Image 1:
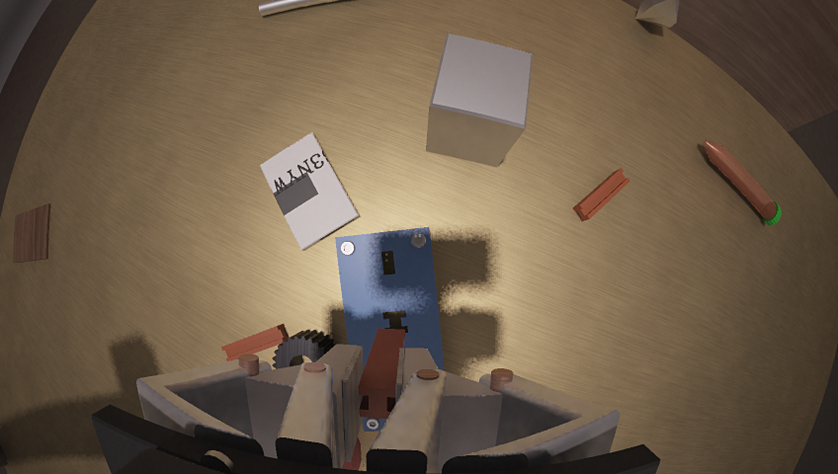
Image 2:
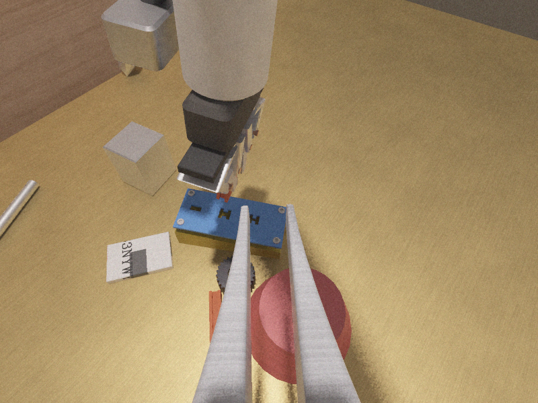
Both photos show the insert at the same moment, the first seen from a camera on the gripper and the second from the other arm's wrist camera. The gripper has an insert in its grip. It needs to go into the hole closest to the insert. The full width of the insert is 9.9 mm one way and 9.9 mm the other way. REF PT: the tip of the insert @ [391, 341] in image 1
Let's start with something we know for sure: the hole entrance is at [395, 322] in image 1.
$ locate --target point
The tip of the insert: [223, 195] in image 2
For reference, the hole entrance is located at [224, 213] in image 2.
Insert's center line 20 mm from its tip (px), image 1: [385, 366]
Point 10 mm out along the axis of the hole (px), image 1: [394, 328]
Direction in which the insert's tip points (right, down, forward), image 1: [0.03, -0.11, 0.99]
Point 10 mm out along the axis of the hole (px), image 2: [224, 208]
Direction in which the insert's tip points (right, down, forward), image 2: [-0.19, 0.49, 0.85]
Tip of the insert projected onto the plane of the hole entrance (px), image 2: [224, 213]
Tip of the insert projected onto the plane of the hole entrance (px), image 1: [395, 322]
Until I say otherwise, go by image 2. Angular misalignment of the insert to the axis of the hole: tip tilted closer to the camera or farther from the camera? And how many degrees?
Hard to tell from this view: somewhere between 10.0 degrees closer and 22.0 degrees farther. I'd look again from closer, or from another side.
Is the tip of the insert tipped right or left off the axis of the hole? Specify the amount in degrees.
Unclear from this view: probably between 20.0 degrees left and 12.0 degrees right. I'd look again from closer, or from another side.
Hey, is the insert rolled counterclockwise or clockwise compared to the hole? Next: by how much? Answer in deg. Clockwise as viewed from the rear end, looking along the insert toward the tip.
8.2 degrees clockwise
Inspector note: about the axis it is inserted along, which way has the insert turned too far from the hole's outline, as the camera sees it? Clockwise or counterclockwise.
clockwise
